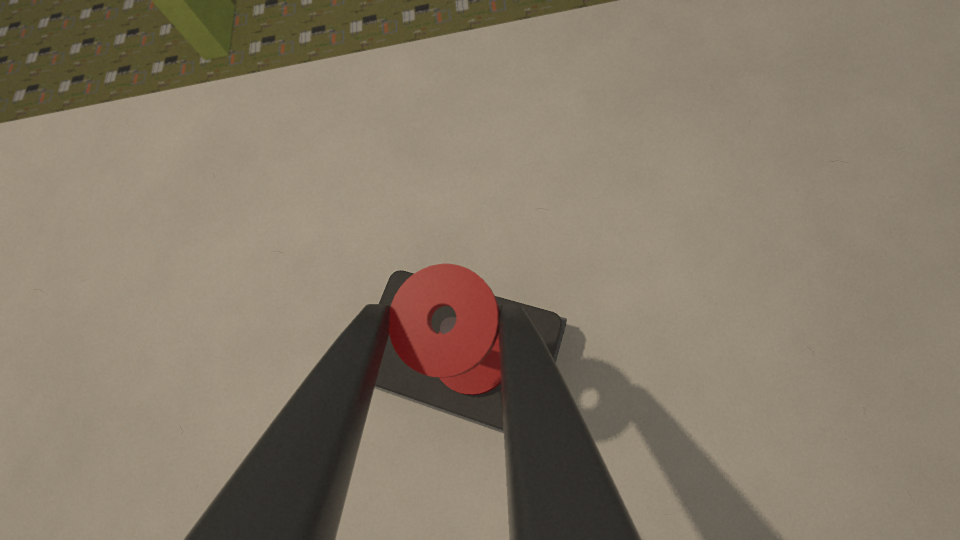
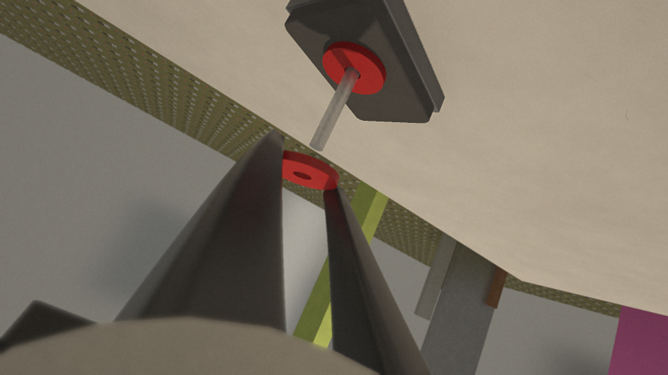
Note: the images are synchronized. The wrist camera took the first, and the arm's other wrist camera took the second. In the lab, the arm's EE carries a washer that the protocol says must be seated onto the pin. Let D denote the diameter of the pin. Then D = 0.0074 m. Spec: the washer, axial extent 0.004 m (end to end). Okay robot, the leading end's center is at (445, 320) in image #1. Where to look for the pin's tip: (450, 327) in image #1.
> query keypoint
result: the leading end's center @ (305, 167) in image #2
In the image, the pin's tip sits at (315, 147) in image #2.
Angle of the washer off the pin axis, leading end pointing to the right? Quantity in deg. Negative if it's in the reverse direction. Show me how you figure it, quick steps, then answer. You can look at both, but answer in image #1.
Leading end at (445, 320)
10 mm back along its center line: (435, 315)
If it were straight, that would be at (438, 312)
The difference has a component of 2.7 px to the left
At about 3.32 px/mm, that's 2.7 / 3.32 = 0.8 mm
Its rear end leans asin(0.8 / 10) = 5° that way, so its leading end points to the right
So: 5
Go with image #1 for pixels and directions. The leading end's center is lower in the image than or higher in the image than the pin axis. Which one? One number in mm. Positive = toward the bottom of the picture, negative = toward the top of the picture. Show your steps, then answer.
Leading end at (445, 320), pin at (450, 327)
Gap along the axis ≈ 11.9 mm
Pushed straight on, it lands at (452, 329)
Its miss has a component of 2.3 px toward the bottom of the picture
Scale that way ≈ 2.88 px/mm
Offset = 2.3 / 2.88 = 0.8 mm
So: 0.8
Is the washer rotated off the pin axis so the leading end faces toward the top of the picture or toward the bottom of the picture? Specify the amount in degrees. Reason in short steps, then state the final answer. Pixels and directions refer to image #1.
Leading end at (445, 320)
10 mm back along its center line: (435, 315)
If it were straight, that would be at (438, 312)
The difference has a component of 3.6 px toward the bottom of the picture
At about 3.28 px/mm, that's 3.6 / 3.28 = 1.1 mm
Its rear end leans asin(1.1 / 10) = 6° that way, so its leading end points toward the top of the picture
So: Up, 6°
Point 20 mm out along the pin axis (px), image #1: (437, 311)
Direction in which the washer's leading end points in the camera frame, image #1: [0.22, 0.24, 0.95]
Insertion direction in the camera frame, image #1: [0.14, 0.35, 0.93]
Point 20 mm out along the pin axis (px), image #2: (298, 182)
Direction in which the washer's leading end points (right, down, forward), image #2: [0.28, -0.92, 0.28]
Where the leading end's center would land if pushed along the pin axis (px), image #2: (315, 146)
